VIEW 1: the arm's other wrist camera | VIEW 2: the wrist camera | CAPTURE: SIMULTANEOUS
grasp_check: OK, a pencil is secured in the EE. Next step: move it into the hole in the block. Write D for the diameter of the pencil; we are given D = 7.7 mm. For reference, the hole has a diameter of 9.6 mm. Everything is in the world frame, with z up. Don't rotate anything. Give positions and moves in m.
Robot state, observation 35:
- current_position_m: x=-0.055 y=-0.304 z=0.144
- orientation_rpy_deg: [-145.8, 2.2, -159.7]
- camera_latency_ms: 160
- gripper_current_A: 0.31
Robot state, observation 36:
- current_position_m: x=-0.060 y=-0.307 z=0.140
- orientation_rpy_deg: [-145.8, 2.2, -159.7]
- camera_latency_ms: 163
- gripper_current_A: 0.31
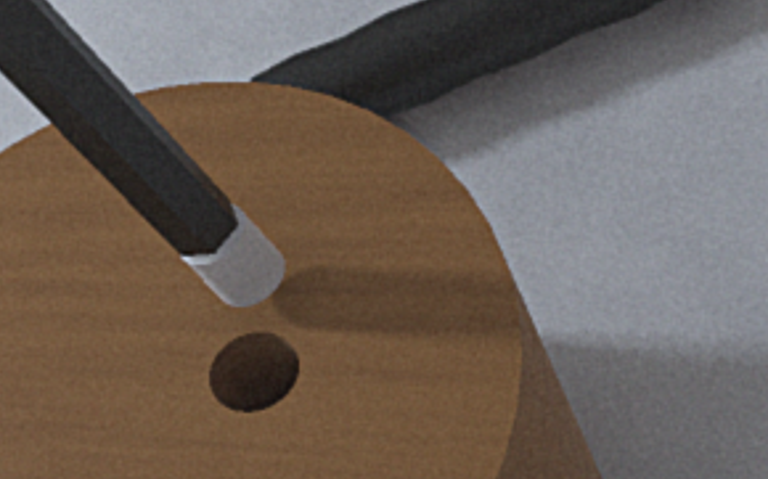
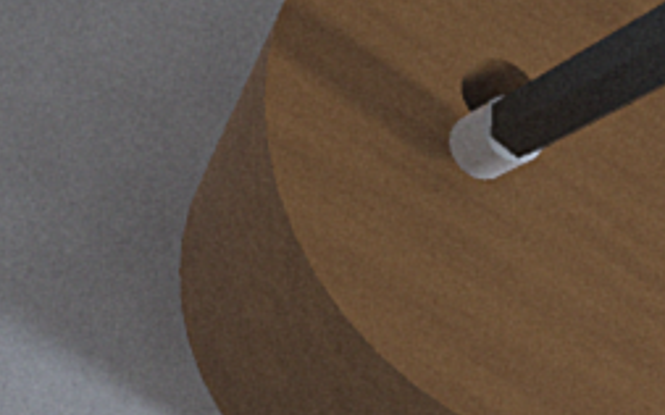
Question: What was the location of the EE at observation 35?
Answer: x=-0.055 y=-0.304 z=0.144

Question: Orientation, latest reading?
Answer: [-145.8, 2.2, -159.7]

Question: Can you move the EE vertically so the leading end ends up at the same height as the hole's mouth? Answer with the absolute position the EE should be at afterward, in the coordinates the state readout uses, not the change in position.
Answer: x=-0.060 y=-0.307 z=0.138

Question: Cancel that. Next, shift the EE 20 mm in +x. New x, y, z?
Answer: x=-0.040 y=-0.307 z=0.140
